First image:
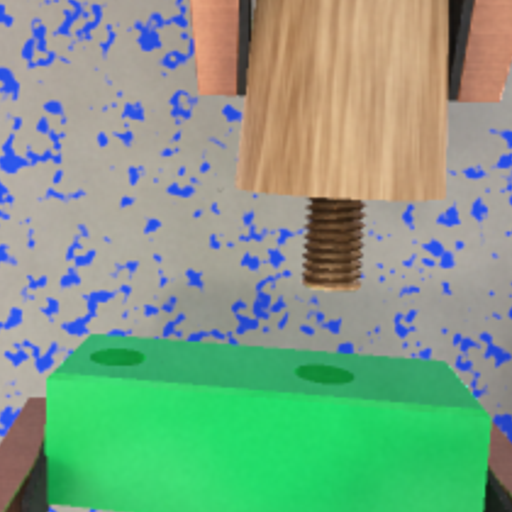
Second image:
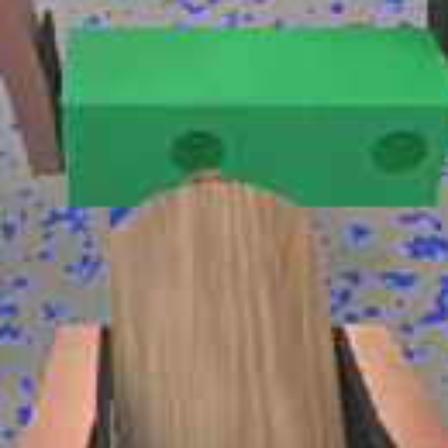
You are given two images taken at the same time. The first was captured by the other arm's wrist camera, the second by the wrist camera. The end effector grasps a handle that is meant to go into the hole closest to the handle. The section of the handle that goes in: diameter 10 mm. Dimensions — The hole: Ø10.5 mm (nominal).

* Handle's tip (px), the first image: x=330, y=285
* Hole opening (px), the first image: x=323, y=373
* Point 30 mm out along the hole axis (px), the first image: x=334, y=205
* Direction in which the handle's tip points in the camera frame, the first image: [-0.04, 0.99, 0.11]
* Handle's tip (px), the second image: x=207, y=190
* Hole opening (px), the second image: x=197, y=152
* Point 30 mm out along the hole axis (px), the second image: x=207, y=277
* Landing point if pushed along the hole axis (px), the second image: x=201, y=124
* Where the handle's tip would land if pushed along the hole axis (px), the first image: x=324, y=387
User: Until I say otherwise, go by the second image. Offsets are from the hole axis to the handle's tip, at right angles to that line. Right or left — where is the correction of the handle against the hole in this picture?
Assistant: Left
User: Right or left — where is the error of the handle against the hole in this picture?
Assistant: Right
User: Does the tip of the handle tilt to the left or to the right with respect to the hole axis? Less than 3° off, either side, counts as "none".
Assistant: none
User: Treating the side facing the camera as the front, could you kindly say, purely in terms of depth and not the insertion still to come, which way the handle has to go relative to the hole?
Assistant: Toward the back
